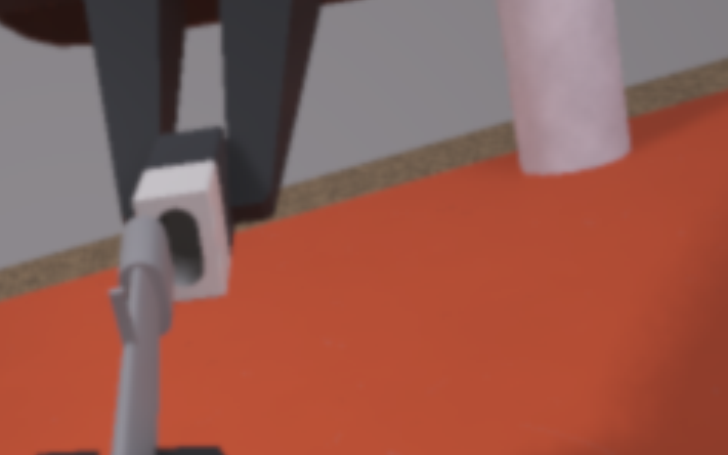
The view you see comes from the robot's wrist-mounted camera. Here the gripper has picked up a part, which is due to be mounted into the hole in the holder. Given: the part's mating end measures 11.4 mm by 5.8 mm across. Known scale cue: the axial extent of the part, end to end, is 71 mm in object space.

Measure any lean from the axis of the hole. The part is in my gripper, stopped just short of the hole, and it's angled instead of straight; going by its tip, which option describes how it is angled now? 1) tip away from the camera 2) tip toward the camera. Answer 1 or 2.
2
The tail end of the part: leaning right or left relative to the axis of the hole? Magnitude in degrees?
6° right
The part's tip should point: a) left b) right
b
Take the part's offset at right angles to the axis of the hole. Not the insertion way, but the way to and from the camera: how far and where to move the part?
1.3 mm closer to the camera
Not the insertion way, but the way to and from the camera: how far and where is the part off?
1.3 mm too far from the camera
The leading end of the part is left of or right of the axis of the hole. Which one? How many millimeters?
4.1 mm left
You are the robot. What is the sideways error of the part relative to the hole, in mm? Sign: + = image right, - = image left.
-4.1 mm
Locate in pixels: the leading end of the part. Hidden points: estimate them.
(148, 251)
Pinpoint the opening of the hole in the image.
(179, 248)
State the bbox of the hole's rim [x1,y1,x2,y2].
[154, 208, 204, 287]
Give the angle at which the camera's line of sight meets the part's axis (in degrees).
27
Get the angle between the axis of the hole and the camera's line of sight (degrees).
21
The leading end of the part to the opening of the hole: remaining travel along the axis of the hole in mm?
0.9 mm
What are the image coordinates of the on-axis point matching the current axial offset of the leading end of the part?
(179, 250)
